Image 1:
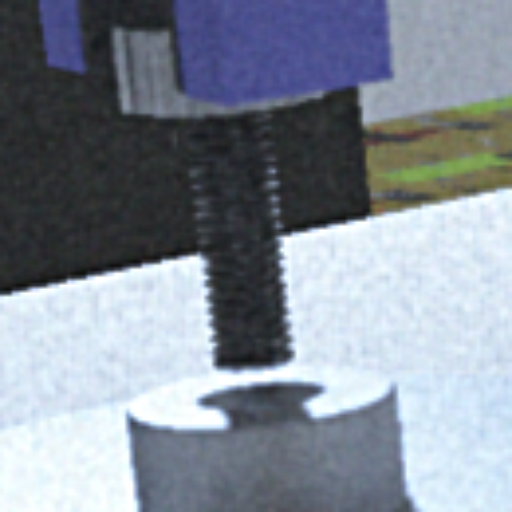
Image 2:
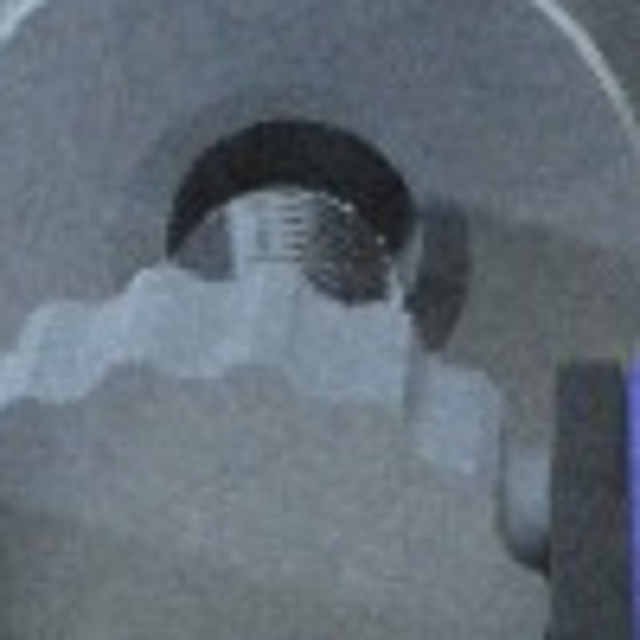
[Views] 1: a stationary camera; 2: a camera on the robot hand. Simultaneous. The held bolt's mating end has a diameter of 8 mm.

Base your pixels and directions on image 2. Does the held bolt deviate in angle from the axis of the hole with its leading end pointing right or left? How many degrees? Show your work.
Leading end at (285, 297)
20 mm back along its center line: (237, 528)
If it were straight, that would be at (237, 528)
The difference has a component of 0.0 px right
At about 34.99 px/mm, that's 0.0 / 34.99 = 0.0 mm
Its tail end leans asin(0.0 / 20) = 0° that way
=> 0 degrees
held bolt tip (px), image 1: (253, 364)
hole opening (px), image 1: (260, 395)
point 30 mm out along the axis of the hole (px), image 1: (226, 72)
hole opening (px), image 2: (290, 256)
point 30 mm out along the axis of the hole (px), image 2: (216, 615)
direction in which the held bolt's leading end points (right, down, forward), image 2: [-0.01, -0.22, 0.98]
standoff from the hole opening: 3.1 mm
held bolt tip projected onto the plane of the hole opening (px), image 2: (291, 267)
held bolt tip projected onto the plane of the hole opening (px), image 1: (257, 396)
